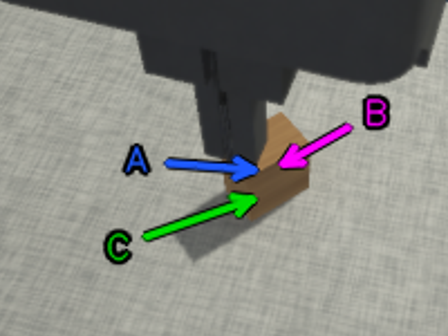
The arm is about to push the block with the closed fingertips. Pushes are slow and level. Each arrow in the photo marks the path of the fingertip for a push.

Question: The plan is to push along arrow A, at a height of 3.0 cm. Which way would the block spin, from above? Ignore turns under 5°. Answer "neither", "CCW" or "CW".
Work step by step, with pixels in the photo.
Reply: The push goes from (168, 163) to (253, 169).
In the photo, it goes mostly right.
The center of mass is at (266, 166). Projected to the push's height, it's at (265, 149).
The push's line passes below the center of mass.
Pushing right, below the center of mass, turns it counterclockwise.
Answer: CCW
